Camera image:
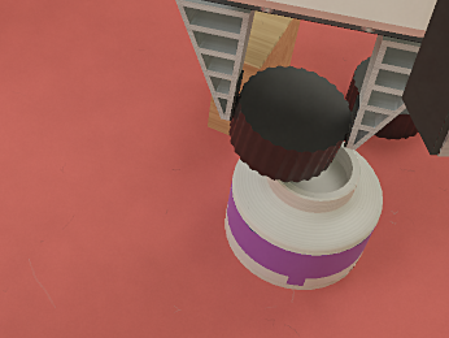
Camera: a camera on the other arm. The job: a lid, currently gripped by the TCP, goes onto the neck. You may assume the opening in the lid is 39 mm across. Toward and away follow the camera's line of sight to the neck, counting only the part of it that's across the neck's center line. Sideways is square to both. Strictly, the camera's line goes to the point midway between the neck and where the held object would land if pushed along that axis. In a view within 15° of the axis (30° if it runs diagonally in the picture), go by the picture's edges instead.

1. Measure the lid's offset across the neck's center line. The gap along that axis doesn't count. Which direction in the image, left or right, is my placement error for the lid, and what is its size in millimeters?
Left, 15.7 mm
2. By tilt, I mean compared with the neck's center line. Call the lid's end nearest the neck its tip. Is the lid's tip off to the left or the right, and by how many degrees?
The left, 6°
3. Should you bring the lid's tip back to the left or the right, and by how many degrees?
The right, 6°
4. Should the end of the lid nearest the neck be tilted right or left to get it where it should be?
right
